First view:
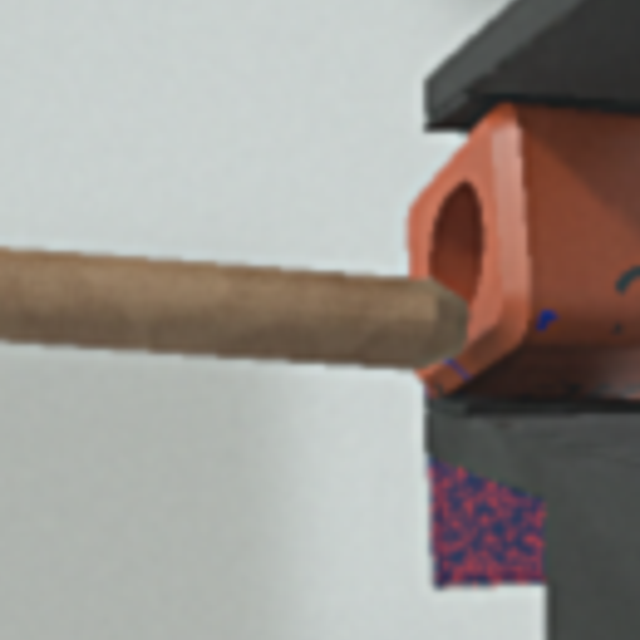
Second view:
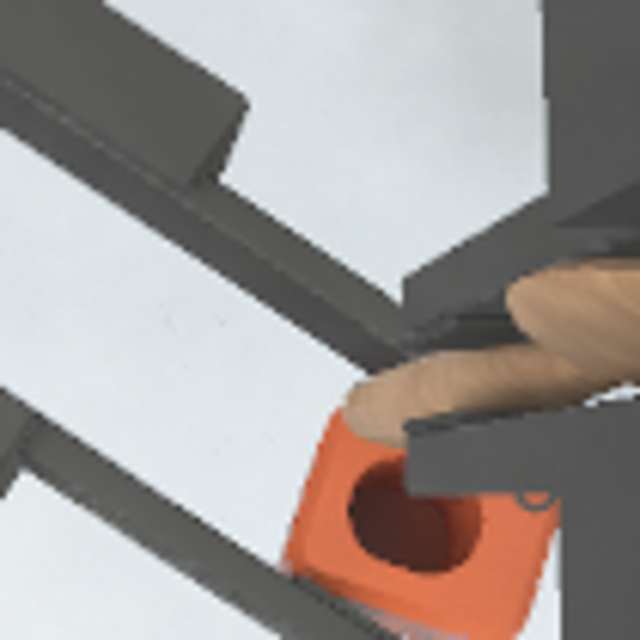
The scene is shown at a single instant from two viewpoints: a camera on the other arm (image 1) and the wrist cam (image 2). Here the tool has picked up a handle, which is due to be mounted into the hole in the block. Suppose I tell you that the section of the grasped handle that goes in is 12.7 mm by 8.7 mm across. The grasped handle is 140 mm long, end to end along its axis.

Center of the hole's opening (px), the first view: (454, 253)
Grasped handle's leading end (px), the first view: (461, 328)
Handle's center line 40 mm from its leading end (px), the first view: (83, 301)
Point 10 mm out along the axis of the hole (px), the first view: (371, 249)
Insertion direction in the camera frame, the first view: [0.94, 0.02, 0.34]
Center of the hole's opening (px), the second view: (415, 515)
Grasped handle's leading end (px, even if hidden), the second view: (380, 415)
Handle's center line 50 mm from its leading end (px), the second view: (466, 394)
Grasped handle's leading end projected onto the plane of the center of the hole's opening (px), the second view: (378, 418)
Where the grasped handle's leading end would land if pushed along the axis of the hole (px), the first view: (488, 329)

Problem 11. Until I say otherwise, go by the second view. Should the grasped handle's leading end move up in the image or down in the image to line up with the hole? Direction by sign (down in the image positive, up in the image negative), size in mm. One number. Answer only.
13.7

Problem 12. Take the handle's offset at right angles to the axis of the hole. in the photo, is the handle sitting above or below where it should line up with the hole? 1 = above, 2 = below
1

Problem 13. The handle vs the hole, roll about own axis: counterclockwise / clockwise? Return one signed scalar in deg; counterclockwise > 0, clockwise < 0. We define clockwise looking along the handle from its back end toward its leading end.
2

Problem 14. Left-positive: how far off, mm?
5.4 mm

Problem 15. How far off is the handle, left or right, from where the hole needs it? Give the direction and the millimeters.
5.4 mm left

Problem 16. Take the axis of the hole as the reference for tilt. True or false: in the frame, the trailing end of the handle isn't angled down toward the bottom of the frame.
False

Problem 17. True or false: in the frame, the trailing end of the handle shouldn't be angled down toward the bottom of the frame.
True

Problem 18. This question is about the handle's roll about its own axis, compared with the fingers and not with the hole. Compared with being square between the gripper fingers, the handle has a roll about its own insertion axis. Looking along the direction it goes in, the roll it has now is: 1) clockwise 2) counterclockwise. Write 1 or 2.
1

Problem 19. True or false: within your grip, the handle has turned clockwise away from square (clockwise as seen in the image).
True
